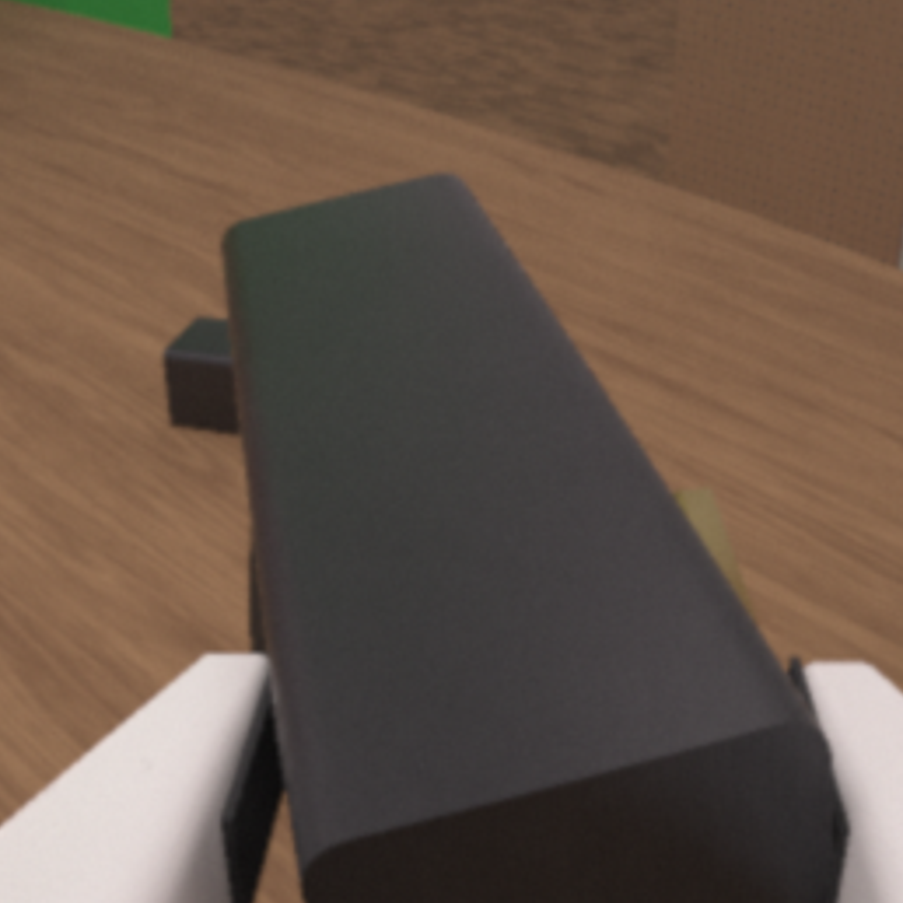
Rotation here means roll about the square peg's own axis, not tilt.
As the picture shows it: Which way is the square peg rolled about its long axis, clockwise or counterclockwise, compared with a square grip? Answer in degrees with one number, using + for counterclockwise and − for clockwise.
9
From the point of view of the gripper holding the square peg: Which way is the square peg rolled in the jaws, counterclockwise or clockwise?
counterclockwise
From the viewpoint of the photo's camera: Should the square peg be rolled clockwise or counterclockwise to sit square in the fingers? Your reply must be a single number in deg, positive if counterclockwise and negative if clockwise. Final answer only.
-9
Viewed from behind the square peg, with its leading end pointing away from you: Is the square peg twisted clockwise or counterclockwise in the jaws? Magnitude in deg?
counterclockwise, 9°
